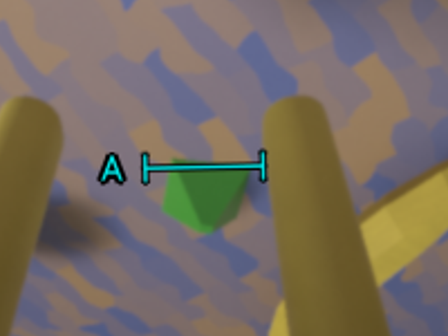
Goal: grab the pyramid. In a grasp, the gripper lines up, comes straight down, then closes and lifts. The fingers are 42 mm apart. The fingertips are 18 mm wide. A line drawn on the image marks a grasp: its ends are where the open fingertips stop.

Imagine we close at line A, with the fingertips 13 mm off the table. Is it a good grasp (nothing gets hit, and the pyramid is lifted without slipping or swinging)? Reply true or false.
false
